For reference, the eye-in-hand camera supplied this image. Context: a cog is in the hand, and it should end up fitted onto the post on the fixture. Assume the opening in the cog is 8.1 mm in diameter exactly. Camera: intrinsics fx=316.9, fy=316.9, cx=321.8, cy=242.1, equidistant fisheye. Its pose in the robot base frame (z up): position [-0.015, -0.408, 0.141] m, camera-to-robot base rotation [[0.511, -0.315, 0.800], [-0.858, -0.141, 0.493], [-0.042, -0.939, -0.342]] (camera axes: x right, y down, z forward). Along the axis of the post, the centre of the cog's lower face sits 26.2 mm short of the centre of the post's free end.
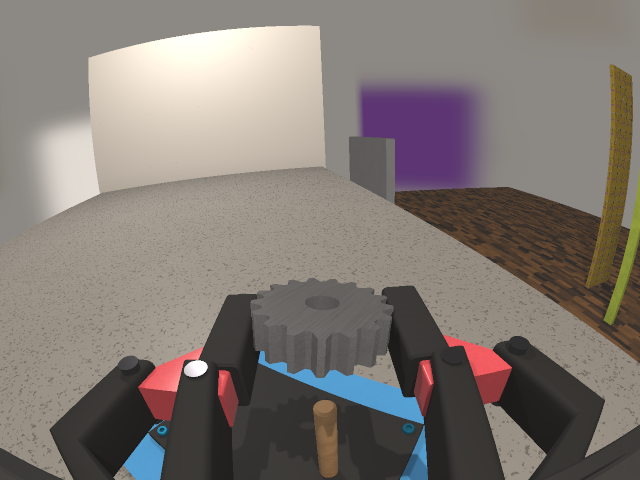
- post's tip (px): (324, 406)
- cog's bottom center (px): (320, 336)
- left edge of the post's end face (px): (316, 406)
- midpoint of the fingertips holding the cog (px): (321, 310)
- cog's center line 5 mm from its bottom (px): (321, 318)
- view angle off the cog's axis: 59°
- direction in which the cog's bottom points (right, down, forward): [-0.04, 0.97, 0.23]
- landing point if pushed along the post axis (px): (324, 406)
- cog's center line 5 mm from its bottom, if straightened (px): (319, 319)
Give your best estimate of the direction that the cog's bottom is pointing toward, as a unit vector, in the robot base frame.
[-0.14, 0.01, -0.99]
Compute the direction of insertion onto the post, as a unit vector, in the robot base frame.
[0.00, 0.00, -1.00]
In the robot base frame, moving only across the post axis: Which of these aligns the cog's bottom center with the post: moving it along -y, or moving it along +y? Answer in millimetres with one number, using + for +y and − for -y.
0
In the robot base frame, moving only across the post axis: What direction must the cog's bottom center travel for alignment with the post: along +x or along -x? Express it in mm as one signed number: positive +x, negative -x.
0
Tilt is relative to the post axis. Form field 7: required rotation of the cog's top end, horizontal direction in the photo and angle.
Left, 5°
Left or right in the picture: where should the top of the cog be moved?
Left
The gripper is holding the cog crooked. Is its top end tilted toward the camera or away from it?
away
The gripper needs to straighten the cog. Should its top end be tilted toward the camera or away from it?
toward
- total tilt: 8°
